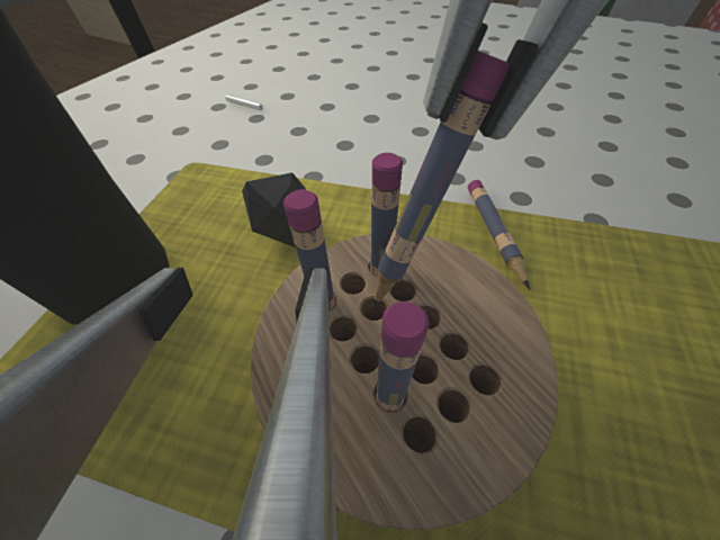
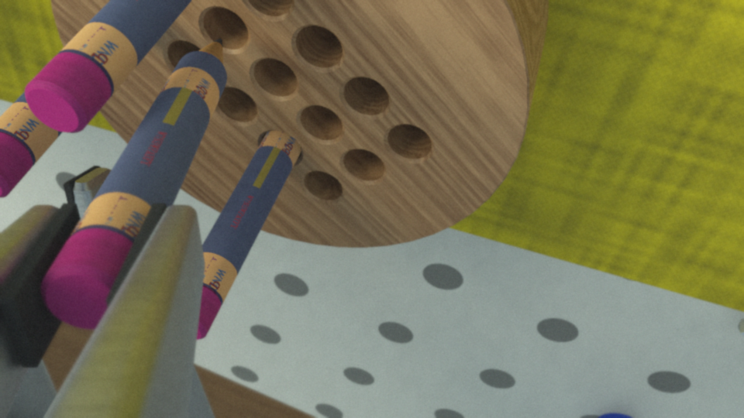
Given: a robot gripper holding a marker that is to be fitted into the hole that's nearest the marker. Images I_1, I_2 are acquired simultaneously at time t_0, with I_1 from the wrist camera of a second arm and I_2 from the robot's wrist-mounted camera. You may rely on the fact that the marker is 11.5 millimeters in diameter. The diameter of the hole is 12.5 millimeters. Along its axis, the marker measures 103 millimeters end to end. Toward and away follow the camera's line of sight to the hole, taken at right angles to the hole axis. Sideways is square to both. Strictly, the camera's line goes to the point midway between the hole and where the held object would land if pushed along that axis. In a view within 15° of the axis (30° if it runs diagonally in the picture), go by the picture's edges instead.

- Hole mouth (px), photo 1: [374, 308]
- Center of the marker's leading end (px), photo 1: [374, 306]
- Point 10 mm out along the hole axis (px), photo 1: [374, 297]
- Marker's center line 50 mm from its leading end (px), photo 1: [415, 219]
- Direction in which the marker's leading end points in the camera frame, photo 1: [-0.28, 0.73, 0.63]
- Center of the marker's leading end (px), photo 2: [220, 40]
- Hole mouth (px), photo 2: [224, 30]
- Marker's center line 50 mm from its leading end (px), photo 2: [174, 126]
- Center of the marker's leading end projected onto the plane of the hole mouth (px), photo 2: [225, 33]
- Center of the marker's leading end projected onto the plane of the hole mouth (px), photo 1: [374, 309]
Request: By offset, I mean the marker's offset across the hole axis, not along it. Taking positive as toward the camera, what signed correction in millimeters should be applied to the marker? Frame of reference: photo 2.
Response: +0.7 mm
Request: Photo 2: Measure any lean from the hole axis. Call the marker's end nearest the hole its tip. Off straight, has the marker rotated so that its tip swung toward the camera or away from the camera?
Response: Away from the camera
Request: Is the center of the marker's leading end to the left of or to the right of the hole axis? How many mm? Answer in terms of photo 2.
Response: Right, 0.6 mm
